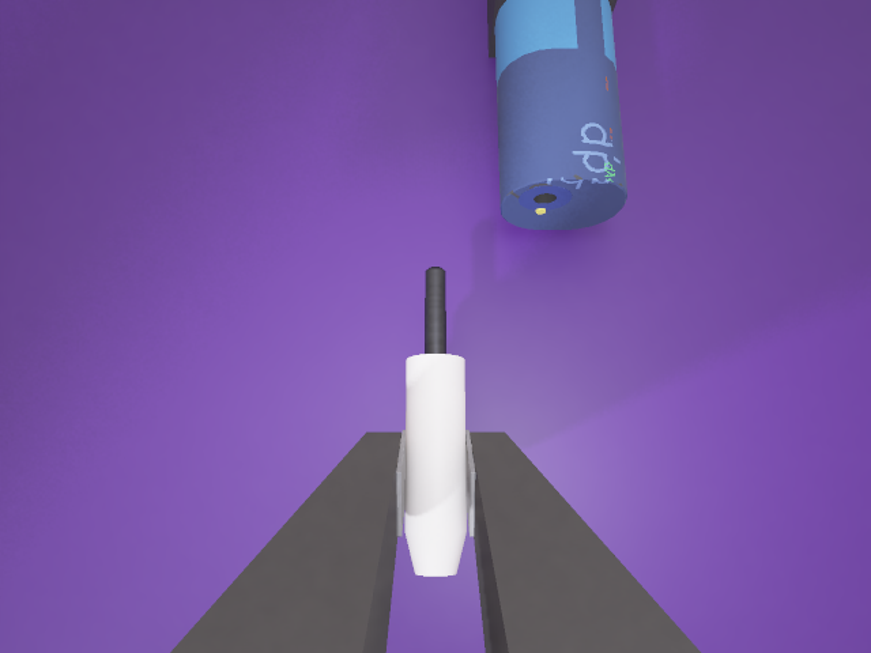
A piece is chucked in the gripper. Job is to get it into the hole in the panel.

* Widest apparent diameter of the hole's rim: 23 px
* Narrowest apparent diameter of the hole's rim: 10 px
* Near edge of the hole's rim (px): (545,193)
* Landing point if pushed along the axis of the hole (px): (435,207)
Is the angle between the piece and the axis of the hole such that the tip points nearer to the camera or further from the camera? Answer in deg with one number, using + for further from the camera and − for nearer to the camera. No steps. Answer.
0
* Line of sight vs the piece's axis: 69°
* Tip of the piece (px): (435,269)
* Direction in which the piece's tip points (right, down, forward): [0.00, -0.97, 0.26]
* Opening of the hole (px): (545,198)
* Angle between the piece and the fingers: 63°
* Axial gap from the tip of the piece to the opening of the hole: 13.0 mm
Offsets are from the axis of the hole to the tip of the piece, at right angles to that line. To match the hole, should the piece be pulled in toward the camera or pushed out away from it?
Pulled in
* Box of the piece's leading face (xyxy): [428, 266, 442, 271]
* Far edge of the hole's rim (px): (544,203)
